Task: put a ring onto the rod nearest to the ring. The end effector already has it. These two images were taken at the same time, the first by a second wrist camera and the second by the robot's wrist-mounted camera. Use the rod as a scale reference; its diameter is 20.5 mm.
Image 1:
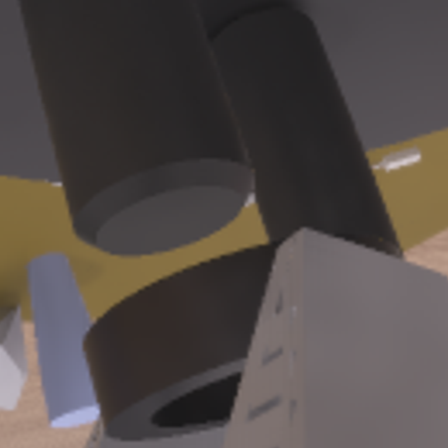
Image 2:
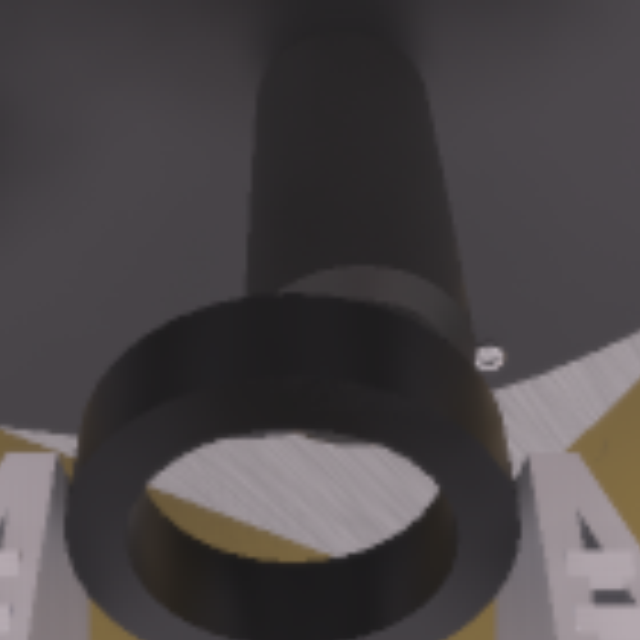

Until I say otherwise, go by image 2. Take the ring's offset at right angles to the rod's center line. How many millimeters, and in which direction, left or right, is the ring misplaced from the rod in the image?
5.7 mm, left
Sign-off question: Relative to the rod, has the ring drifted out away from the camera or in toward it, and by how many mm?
In toward the camera, 2.0 mm
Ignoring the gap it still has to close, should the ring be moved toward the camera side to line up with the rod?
No
